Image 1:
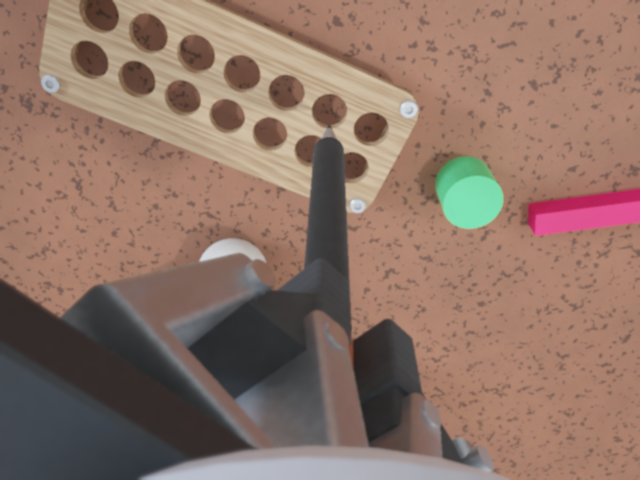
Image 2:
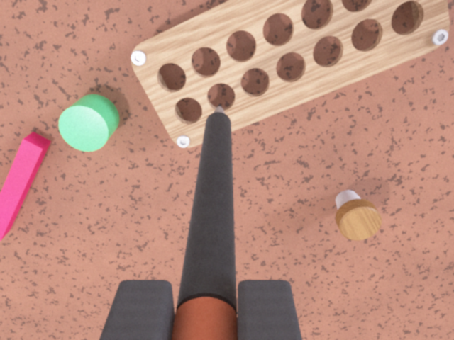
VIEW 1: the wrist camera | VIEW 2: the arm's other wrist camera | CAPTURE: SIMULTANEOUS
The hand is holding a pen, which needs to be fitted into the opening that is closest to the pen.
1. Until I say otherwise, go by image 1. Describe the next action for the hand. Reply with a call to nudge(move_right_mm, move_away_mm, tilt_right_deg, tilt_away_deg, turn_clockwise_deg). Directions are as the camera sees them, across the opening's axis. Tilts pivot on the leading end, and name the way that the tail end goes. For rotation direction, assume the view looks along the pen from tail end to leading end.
nudge(0.0, -0.7, 0, 0, 0)
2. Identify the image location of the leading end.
(329, 126)
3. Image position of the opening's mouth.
(329, 111)
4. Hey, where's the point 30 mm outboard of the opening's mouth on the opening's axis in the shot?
(329, 138)
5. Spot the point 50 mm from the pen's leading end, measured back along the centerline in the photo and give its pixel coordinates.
(328, 183)
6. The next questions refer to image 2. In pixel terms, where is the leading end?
(219, 105)
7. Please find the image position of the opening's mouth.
(221, 97)
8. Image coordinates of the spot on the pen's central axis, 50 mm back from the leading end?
(216, 150)
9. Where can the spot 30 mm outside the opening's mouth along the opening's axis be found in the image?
(220, 117)
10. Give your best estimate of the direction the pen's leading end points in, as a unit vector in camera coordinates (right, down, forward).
[0.00, -0.47, 0.88]
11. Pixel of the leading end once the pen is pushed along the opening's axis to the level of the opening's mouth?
(220, 96)
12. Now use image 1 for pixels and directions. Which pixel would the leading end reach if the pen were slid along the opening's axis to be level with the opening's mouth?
(329, 113)
